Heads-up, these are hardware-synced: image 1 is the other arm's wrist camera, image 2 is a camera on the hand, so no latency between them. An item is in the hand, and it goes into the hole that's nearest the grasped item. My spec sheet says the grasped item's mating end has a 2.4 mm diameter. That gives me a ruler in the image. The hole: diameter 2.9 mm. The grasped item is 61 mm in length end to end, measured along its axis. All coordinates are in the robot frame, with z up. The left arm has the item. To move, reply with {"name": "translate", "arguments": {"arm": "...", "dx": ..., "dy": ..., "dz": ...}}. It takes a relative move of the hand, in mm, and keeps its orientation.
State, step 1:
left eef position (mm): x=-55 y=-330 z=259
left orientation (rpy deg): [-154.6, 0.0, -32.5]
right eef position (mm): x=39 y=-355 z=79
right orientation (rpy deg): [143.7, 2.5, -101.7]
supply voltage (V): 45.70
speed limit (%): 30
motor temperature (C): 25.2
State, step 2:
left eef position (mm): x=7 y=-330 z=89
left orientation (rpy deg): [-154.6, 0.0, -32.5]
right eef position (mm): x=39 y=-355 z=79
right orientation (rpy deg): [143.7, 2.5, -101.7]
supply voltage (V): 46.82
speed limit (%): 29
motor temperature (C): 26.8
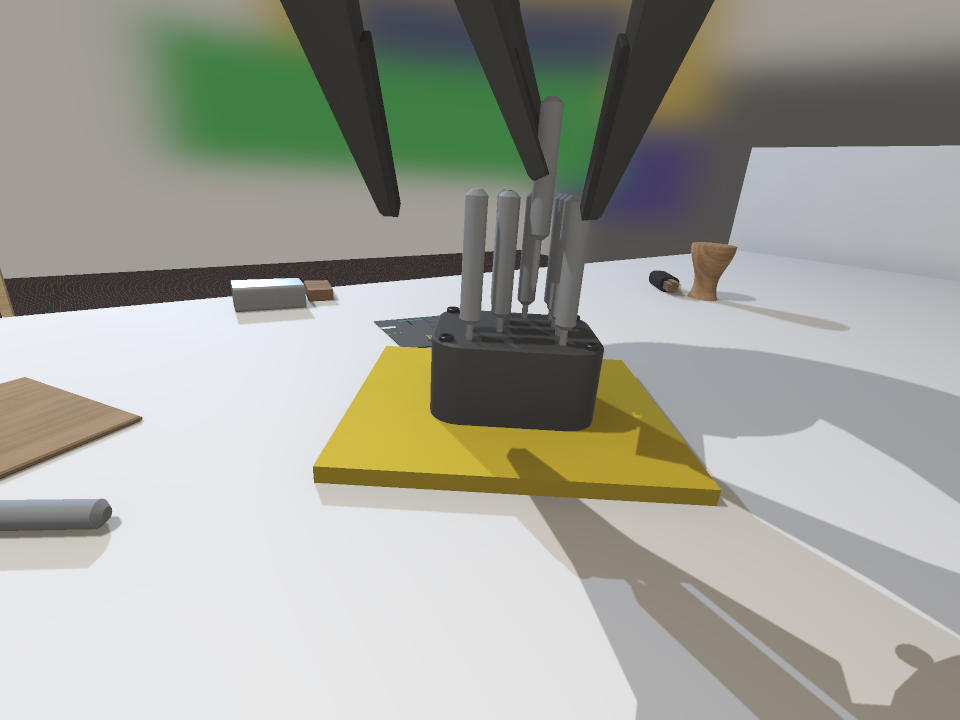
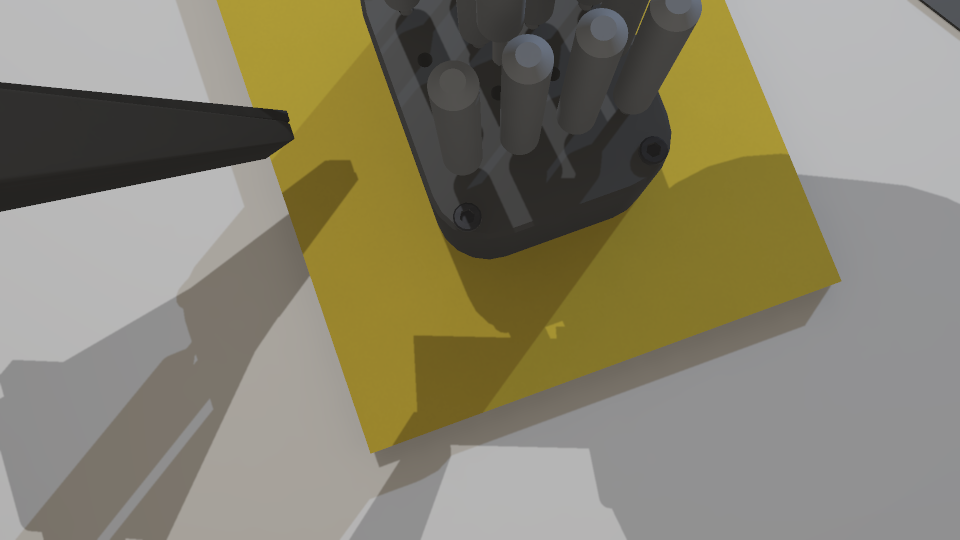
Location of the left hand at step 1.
x=-55 y=-330 z=259
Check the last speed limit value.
29%
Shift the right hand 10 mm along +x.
{"name": "translate", "arguments": {"arm": "right", "dx": 10, "dy": 0, "dz": 0}}
